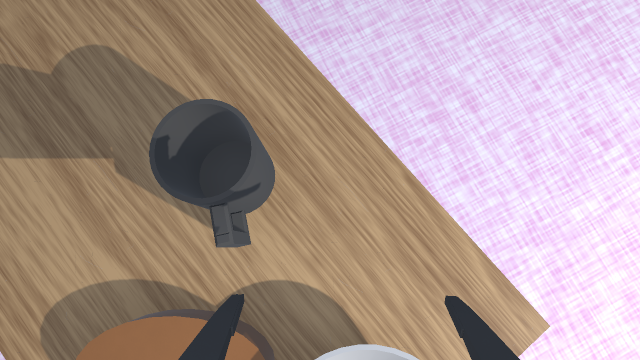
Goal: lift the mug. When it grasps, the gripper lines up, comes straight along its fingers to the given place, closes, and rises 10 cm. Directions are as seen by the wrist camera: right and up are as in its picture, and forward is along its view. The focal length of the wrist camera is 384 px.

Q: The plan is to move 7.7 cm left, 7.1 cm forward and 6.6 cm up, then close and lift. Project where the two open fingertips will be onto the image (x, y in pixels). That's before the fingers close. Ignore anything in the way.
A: [152, 169] and [298, 169]

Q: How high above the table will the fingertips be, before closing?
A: 7.9 cm

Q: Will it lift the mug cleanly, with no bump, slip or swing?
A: Yes

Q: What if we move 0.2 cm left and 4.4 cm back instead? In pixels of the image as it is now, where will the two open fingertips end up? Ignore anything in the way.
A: [217, 332] and [477, 334]

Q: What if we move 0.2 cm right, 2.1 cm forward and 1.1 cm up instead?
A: [255, 265] and [436, 266]

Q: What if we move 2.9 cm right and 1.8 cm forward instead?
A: [303, 287] and [486, 288]
